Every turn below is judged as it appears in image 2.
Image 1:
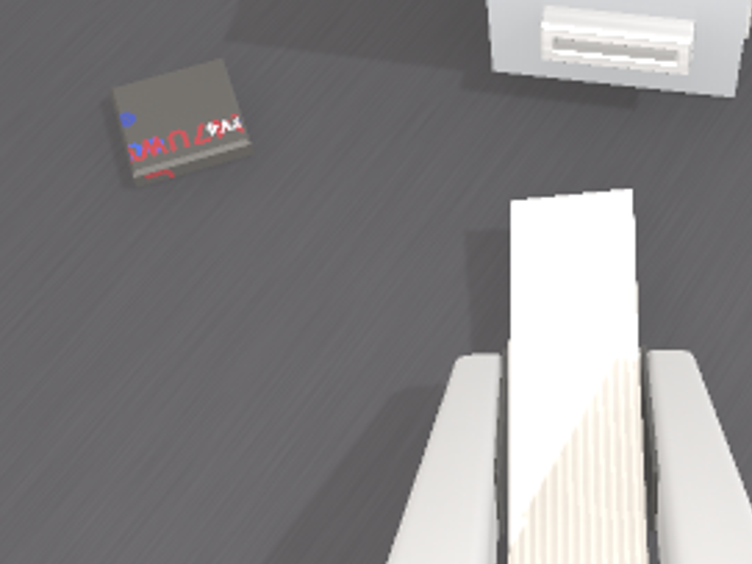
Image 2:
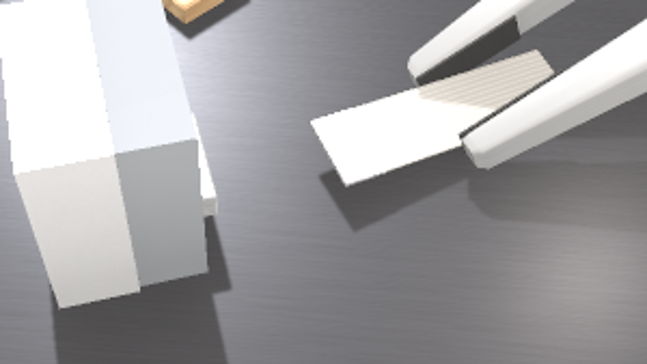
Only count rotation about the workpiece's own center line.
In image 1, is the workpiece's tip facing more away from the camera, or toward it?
Away

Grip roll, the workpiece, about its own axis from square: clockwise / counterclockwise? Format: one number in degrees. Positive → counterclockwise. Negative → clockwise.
-6

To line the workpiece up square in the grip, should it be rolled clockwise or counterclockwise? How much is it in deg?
Counterclockwise, 6°
